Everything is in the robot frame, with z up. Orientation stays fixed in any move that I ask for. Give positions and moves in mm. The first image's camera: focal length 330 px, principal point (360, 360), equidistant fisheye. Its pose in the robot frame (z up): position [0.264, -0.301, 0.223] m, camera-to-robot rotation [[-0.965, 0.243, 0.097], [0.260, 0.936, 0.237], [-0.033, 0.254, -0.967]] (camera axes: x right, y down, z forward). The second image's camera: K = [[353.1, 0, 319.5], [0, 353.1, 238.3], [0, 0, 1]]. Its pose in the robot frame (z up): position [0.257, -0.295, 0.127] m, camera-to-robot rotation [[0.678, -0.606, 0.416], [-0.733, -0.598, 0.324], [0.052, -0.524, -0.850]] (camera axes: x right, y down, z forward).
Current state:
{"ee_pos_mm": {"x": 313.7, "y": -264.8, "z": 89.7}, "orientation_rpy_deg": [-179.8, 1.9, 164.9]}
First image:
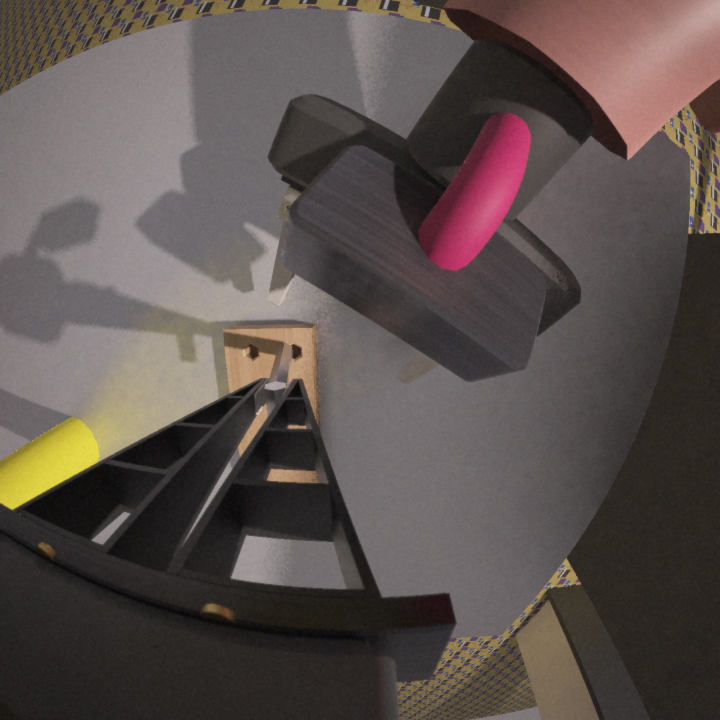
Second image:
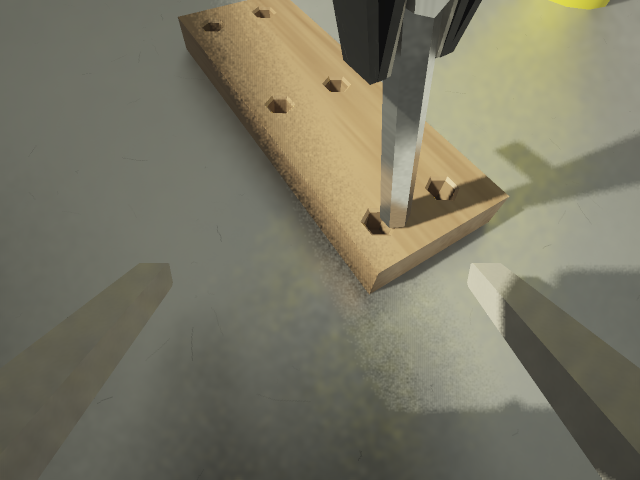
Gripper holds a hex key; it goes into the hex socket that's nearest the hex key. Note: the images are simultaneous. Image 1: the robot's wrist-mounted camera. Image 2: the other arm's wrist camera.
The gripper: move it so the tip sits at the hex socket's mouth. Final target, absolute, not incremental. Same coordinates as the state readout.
{"x": 309.5, "y": -262.0, "z": 88.8}
